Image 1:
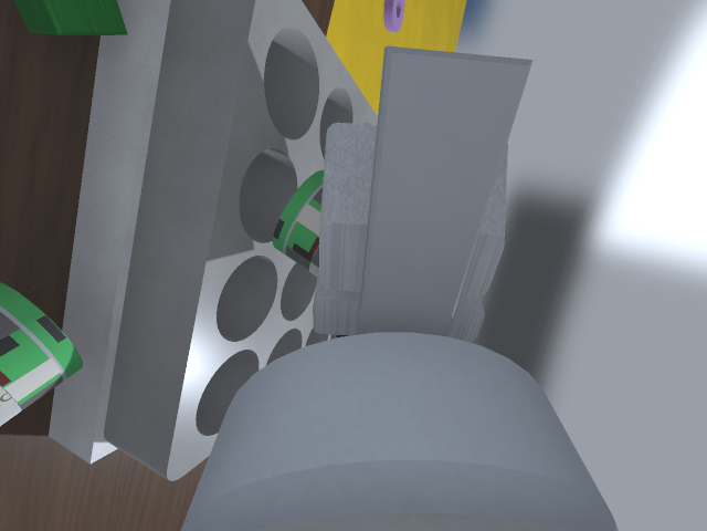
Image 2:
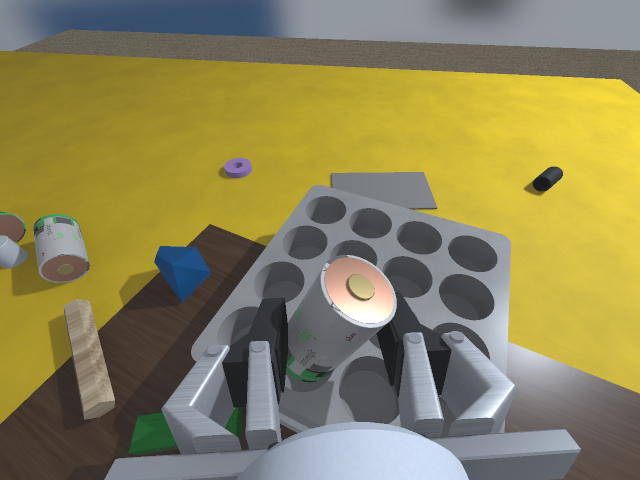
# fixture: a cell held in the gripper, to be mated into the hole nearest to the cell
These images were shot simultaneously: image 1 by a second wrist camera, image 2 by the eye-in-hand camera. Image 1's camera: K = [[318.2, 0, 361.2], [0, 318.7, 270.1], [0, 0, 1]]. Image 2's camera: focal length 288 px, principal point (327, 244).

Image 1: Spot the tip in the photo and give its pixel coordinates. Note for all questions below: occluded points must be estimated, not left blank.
(300, 210)

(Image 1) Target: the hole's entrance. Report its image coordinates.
(271, 197)

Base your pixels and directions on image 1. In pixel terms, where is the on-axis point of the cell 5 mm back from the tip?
(312, 217)

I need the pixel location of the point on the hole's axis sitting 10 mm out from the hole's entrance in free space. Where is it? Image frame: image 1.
(295, 203)

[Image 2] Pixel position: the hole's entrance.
(304, 358)

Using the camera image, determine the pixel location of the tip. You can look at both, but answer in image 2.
(307, 349)

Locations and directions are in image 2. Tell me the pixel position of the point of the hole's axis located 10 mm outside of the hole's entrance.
(303, 352)

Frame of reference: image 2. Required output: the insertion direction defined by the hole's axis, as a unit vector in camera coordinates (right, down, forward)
[0.01, 0.65, 0.76]

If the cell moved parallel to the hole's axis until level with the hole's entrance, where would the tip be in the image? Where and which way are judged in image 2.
(308, 357)

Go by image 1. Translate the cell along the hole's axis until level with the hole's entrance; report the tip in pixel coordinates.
(273, 203)

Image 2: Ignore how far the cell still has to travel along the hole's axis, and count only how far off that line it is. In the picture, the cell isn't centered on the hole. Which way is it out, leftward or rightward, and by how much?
Rightward, 2.3 mm

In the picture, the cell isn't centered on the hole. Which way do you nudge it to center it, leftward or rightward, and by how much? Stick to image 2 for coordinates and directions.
Leftward, 2.3 mm

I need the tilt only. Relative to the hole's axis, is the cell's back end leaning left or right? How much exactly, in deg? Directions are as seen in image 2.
Right, 23 degrees

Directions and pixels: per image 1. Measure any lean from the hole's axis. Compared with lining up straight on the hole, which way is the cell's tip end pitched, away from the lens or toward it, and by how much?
Toward the lens, 12°

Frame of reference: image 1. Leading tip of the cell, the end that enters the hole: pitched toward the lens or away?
Toward the lens

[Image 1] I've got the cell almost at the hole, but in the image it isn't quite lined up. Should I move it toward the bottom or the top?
top

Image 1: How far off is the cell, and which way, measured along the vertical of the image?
1.7 mm toward the bottom
